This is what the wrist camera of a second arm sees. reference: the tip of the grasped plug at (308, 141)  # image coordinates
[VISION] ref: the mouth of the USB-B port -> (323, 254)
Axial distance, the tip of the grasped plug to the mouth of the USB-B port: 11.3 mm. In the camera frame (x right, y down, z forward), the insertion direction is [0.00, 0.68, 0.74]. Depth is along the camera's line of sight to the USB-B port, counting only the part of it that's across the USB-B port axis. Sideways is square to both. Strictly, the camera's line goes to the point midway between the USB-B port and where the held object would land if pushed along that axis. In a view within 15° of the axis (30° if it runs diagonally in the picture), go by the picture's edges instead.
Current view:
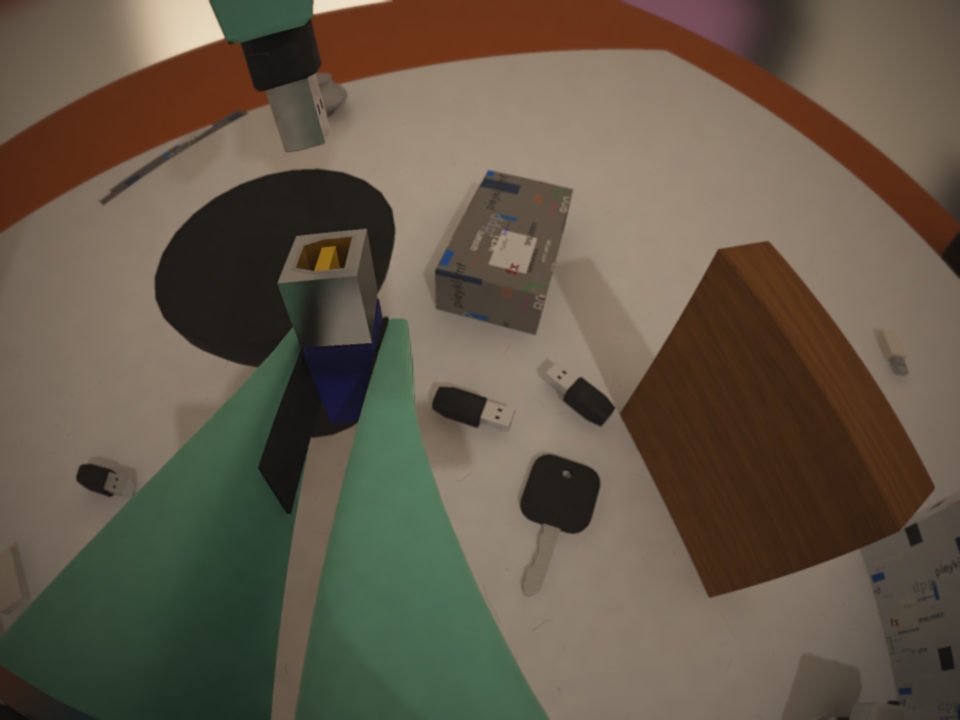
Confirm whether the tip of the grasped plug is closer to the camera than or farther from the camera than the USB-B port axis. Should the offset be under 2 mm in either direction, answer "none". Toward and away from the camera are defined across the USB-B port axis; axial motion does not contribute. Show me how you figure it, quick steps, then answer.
Tip at (308, 141), USB-B port at (323, 254)
Gap along the axis ≈ 11.3 mm
Pushed straight in, it lands at (319, 198)
Its miss has a component of 54.9 px farther from the camera
Scale that way ≈ 2.78 px/mm
Offset = 54.9 / 2.78 = 19.7 mm
Answer: farther
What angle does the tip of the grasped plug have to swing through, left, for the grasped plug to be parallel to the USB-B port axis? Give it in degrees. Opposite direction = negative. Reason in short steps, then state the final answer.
Tip at (308, 141)
10 mm back along its center line: (292, 89)
If it were straight, that would be at (298, 87)
The difference has a component of 6.0 px left
At about 6.13 px/mm, that's 6.0 / 6.13 = 1.0 mm
Its back end leans asin(1.0 / 10) = 6° that way, so its tip points right
Answer: 6
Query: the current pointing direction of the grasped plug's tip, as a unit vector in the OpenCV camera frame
[0.10, 0.66, 0.74]
